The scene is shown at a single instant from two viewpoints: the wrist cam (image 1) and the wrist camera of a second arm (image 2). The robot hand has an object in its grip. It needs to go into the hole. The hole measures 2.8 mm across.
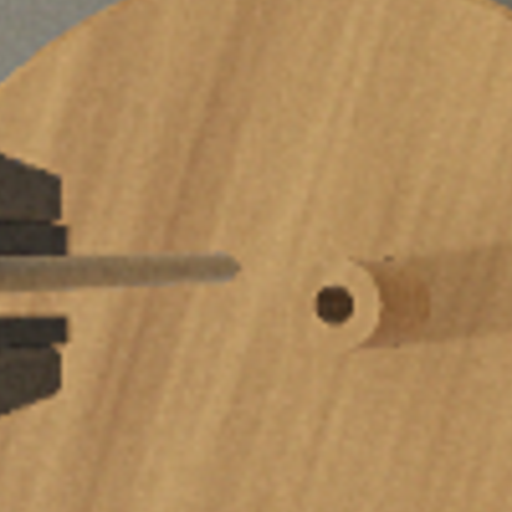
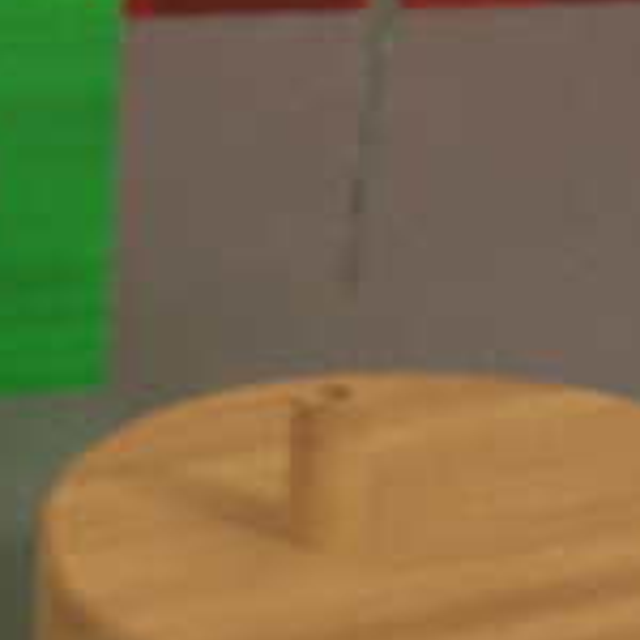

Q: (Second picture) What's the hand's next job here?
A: Move the object 1.0 mm to the left and 4.0 mm further from the camera. Then guide it straight in.
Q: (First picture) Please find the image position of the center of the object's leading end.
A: (240, 267)
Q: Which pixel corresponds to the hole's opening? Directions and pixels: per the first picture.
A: (334, 305)
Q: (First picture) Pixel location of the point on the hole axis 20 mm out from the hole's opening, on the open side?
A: (229, 308)
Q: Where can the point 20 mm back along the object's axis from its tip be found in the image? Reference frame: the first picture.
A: (106, 271)
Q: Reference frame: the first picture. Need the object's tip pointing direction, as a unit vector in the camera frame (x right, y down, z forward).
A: [0.17, -0.01, 0.99]
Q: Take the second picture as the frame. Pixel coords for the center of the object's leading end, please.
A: (351, 305)
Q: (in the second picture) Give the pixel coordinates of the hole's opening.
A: (332, 392)
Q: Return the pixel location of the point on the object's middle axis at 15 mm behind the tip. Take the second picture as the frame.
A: (370, 121)
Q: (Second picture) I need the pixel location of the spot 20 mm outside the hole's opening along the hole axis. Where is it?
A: (350, 154)
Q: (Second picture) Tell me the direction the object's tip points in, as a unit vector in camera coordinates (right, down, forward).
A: [-0.04, 0.88, 0.48]
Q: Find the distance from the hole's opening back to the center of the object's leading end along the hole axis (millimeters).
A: 9.1
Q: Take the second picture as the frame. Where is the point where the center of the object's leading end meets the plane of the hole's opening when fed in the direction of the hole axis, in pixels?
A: (343, 412)
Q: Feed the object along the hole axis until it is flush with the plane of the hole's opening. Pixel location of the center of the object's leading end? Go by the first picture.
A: (287, 268)
